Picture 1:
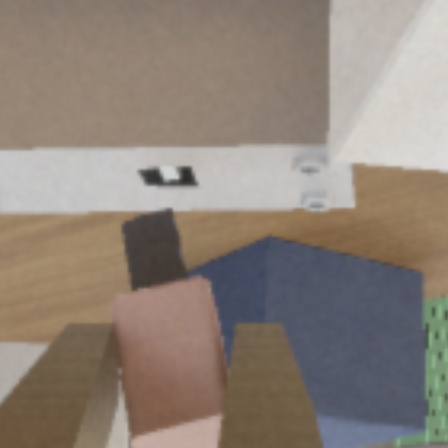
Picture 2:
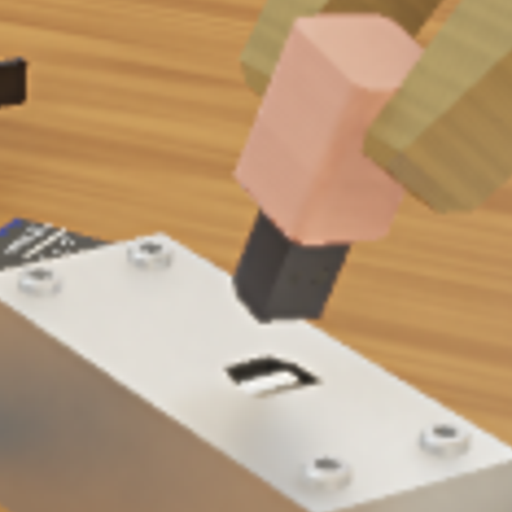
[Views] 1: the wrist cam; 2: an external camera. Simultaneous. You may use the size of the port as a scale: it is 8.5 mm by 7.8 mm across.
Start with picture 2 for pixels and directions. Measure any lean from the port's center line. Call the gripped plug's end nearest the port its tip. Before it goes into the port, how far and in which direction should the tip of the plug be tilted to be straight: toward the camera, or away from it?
7° toward the camera

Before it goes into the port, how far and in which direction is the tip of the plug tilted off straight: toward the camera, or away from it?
7° away from the camera

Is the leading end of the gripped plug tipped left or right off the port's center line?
left

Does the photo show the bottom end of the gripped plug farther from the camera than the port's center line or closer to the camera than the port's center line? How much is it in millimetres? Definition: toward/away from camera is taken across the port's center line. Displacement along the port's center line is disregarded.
2.1 mm farther

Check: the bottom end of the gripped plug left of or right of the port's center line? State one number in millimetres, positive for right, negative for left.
-0.4
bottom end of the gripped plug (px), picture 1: [149, 225]
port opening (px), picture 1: [168, 177]
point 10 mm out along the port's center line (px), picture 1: [163, 245]
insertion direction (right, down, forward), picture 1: [-0.01, -0.88, 0.48]
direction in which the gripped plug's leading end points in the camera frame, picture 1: [-0.26, -0.77, 0.58]
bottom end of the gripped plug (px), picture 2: [270, 301]
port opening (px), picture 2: [268, 375]
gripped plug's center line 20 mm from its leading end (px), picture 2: [335, 142]
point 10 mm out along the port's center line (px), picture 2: [275, 288]
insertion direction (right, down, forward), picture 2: [-0.01, 0.92, 0.39]
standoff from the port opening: 7.5 mm
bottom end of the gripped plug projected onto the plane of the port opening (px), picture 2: [265, 366]
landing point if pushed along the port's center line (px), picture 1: [154, 175]

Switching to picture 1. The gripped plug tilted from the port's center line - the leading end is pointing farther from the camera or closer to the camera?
farther
